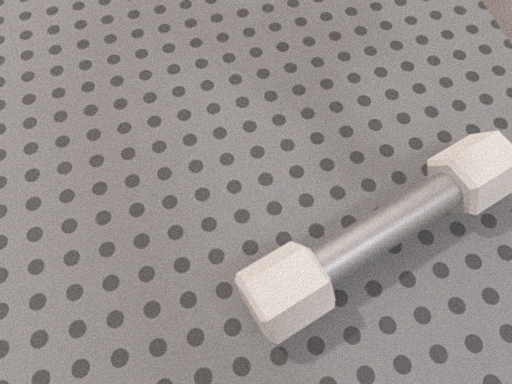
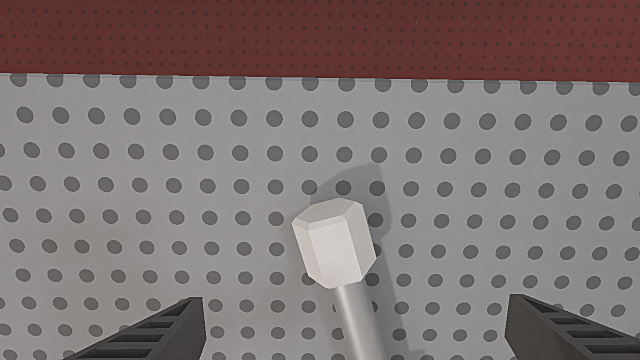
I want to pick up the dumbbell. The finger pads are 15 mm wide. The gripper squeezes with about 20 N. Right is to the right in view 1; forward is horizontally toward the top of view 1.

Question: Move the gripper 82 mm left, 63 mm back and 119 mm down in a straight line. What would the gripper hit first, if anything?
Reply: Nothing
